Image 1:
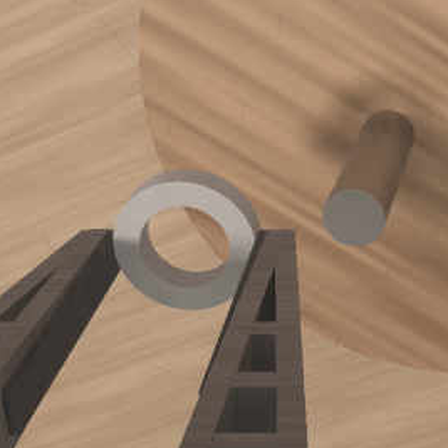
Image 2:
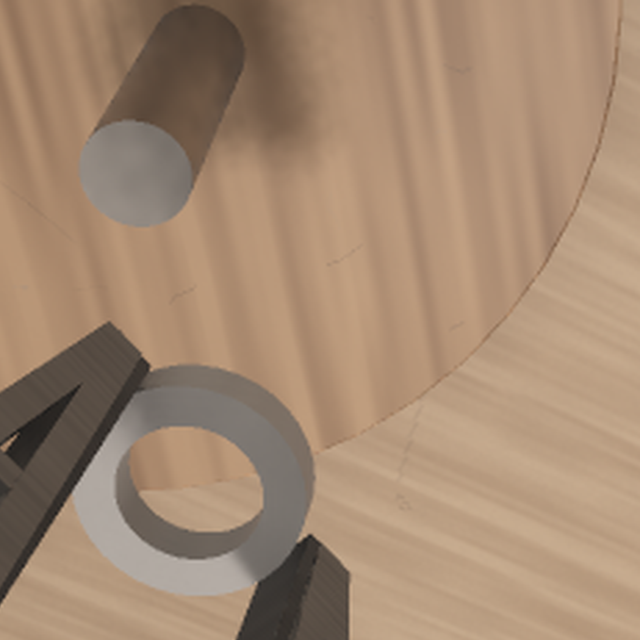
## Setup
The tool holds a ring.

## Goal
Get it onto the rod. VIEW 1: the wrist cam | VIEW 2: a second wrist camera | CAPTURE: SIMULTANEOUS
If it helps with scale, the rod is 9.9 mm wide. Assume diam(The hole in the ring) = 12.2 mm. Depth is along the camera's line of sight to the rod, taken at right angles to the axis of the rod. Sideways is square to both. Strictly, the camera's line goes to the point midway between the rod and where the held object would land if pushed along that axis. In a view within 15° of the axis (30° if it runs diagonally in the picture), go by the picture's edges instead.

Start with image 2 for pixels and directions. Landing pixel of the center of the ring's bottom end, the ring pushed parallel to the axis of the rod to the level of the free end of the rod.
x=233, y=362
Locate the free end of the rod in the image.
x=135, y=174
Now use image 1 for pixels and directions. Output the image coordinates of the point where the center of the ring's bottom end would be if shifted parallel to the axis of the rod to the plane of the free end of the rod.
x=232, y=177
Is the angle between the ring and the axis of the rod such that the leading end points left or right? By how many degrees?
4° left
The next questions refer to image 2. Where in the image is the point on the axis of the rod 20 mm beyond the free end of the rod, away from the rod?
x=91, y=262
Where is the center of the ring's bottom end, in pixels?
x=201, y=468
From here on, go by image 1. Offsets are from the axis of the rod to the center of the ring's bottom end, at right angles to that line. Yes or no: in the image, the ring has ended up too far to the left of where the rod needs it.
Yes
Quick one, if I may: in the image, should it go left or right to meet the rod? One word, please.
right
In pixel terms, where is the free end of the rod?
x=353, y=218
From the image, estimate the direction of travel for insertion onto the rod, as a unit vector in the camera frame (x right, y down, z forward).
[0.09, -0.43, 0.90]
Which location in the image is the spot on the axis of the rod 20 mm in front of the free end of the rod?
x=329, y=276
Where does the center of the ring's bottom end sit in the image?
x=192, y=232
